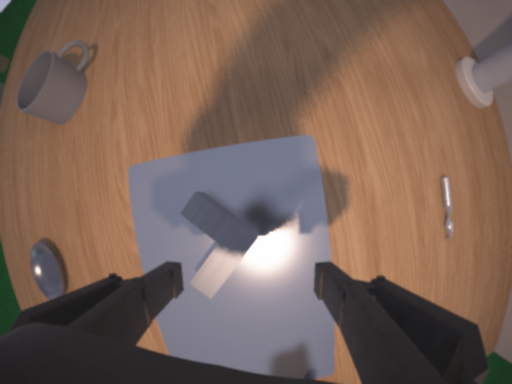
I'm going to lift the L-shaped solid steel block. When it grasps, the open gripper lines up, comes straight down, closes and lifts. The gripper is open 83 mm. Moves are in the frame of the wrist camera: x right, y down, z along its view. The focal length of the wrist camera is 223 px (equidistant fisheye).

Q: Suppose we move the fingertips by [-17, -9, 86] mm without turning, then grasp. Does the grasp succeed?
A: Yes
